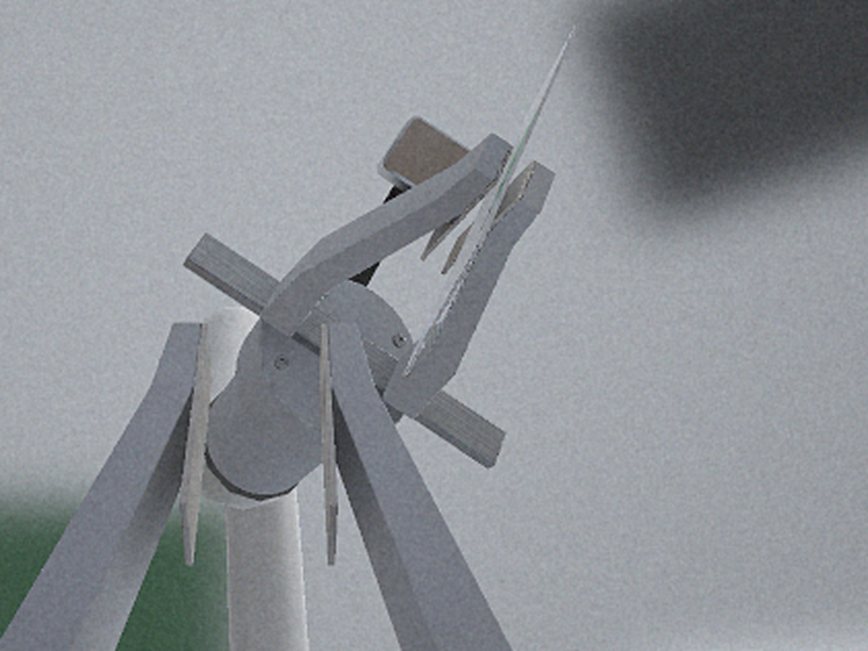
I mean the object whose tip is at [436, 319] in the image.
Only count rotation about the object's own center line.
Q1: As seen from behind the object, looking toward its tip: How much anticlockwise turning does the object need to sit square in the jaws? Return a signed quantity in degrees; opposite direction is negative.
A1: 11

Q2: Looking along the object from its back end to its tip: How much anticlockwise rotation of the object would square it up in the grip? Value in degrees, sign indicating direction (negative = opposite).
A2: 11

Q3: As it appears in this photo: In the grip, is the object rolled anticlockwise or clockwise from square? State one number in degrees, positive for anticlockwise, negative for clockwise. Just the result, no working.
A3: 11

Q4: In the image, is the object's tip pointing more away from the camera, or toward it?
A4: toward
